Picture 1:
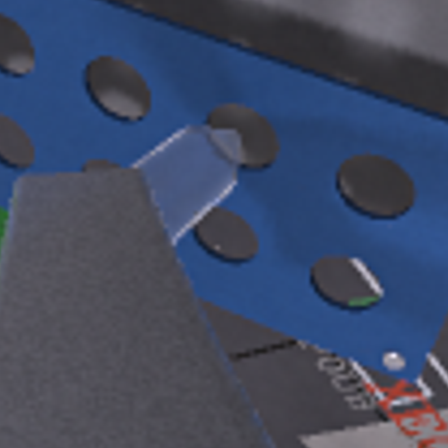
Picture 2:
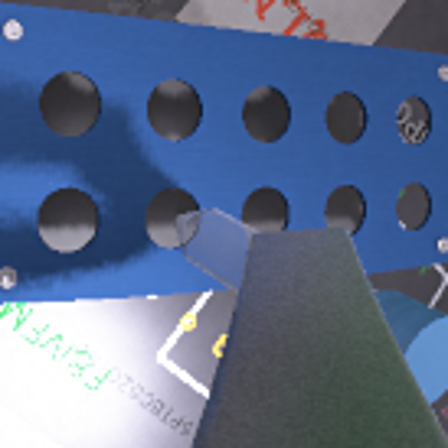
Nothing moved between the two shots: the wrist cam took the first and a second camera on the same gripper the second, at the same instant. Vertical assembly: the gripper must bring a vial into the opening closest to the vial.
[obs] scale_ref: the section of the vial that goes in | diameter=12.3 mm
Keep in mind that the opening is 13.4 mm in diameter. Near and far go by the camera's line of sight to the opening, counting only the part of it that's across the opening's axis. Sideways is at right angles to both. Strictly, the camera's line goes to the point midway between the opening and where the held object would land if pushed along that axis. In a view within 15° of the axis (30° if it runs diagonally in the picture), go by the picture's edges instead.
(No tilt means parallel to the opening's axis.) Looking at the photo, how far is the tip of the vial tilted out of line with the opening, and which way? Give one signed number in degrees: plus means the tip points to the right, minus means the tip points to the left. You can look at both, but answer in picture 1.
8°
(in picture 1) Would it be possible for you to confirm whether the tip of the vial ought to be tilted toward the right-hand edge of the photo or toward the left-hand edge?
It ought to be tilted toward the left-hand edge.
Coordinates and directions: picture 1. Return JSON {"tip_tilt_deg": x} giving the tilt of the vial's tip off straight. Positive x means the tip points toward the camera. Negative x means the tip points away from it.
{"tip_tilt_deg": -10}
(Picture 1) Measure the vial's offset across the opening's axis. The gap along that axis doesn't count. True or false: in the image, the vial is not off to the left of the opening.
False
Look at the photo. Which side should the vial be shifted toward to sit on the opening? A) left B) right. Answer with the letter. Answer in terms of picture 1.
B
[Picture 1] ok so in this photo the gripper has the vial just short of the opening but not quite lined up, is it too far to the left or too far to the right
too far to the left
